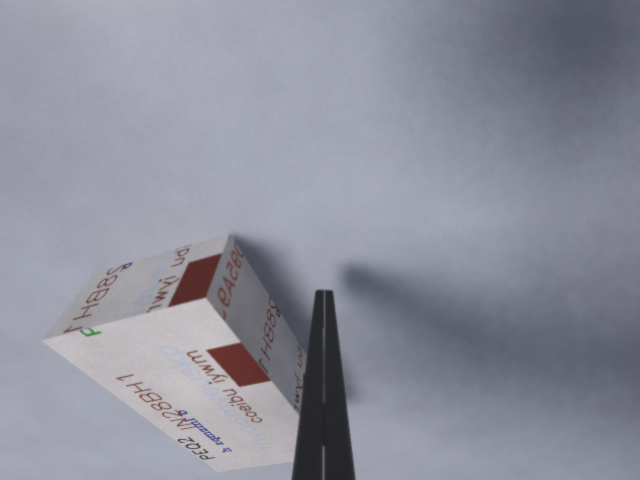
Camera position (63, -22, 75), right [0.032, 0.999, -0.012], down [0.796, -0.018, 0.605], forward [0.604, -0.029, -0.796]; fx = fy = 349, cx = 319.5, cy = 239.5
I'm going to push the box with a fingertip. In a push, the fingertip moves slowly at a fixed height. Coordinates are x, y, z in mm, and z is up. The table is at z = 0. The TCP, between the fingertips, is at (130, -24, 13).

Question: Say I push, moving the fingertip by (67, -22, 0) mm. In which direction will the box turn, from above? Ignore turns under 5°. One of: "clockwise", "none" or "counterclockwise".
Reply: clockwise

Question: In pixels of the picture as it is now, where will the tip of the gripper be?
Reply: (269, 425)

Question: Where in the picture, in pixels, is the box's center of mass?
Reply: (222, 373)

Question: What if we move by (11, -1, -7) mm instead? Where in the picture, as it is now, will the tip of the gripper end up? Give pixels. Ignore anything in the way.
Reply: (322, 309)

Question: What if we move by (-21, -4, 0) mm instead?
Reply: (305, 234)

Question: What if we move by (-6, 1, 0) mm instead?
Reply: (327, 284)

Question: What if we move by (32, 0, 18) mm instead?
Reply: (327, 431)

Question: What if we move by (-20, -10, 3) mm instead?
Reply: (274, 249)
